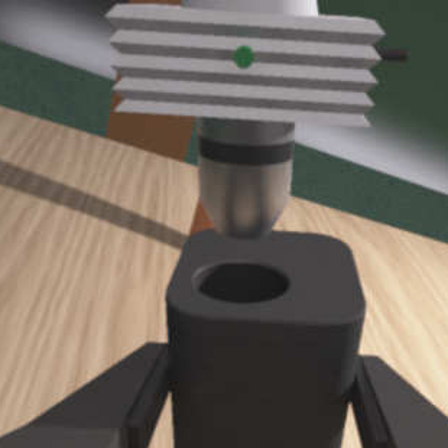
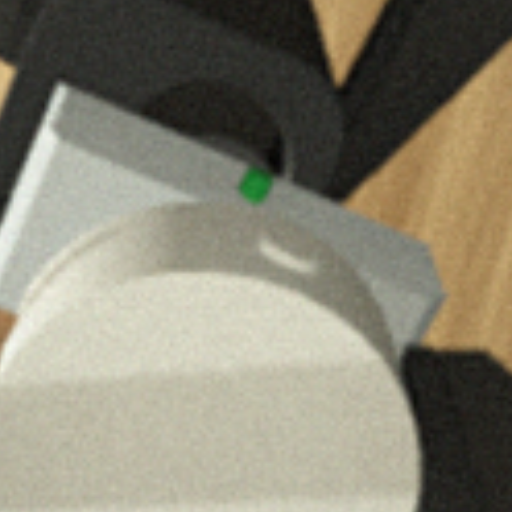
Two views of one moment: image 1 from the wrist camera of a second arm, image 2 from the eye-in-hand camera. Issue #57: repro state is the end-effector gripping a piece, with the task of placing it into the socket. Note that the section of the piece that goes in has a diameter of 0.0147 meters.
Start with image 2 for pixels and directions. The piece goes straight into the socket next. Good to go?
Yes. It's lined up and straight, so guide it straight in.
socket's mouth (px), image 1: (241, 279)
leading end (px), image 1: (243, 228)
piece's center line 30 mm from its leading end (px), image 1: (249, 19)
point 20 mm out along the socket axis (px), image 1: (245, 164)
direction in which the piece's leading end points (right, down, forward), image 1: [-0.05, 0.83, 0.55]
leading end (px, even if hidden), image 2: (205, 192)
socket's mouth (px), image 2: (206, 163)
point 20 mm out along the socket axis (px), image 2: (204, 229)
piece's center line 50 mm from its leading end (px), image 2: (198, 427)
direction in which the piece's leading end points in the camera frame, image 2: [0.03, -0.41, 0.91]
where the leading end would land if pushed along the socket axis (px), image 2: (206, 163)
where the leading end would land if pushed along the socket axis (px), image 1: (241, 279)

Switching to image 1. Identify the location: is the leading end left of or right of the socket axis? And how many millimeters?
0 mm
